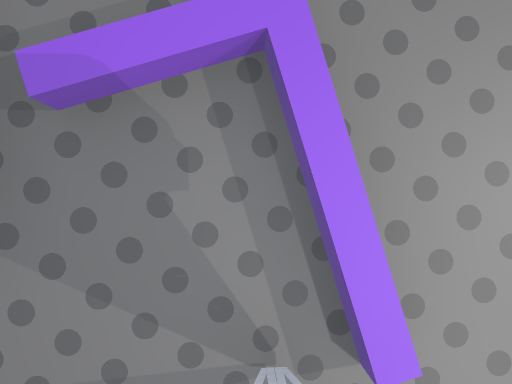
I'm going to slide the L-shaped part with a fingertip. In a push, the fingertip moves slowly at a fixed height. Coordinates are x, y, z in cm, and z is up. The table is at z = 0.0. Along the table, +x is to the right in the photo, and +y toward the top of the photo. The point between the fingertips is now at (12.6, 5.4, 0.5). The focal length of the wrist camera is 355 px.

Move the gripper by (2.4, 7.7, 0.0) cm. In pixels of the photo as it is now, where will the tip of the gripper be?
(337, 165)

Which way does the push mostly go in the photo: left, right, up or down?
up

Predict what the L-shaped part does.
It slides, and turns counterclockwise by about 15° (seen from above).
